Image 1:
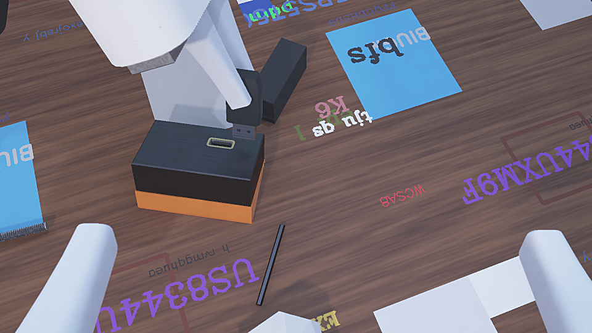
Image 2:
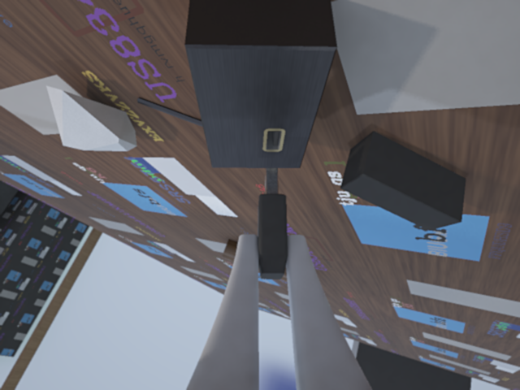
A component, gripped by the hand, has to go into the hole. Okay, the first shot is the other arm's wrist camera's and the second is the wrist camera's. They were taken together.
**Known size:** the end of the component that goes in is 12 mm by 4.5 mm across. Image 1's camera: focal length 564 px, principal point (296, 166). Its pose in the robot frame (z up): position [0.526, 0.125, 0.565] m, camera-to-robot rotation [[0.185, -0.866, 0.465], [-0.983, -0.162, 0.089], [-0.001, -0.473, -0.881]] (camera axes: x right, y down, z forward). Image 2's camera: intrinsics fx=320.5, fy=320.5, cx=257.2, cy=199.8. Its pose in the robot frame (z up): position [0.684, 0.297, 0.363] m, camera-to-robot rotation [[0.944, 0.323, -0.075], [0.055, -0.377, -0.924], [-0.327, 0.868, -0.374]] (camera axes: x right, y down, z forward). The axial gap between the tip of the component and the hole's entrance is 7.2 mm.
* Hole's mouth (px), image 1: (220, 143)
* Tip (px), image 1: (244, 136)
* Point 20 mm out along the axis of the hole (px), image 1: (219, 114)
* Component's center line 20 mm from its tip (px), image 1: (244, 107)
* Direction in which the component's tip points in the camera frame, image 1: [-0.06, 0.73, 0.69]
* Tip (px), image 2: (271, 174)
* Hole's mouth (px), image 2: (273, 140)
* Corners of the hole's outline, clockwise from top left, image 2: (267, 130), (282, 130), (279, 149), (265, 149)
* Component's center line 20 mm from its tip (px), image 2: (271, 221)
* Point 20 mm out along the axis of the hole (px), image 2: (274, 189)
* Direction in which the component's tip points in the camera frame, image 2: [0.01, -0.93, 0.38]
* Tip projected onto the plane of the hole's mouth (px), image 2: (270, 158)
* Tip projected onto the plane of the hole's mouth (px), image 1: (244, 146)
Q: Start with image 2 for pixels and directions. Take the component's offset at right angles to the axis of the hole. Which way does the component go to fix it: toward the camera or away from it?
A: Toward the camera, 13.4 mm.
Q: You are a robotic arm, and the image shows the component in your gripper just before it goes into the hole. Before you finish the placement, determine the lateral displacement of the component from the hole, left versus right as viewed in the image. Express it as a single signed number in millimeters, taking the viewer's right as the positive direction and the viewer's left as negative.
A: -1.3 mm
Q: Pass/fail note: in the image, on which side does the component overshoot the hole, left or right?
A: Left
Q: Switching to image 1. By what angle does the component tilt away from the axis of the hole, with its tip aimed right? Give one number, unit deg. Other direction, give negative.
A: 0
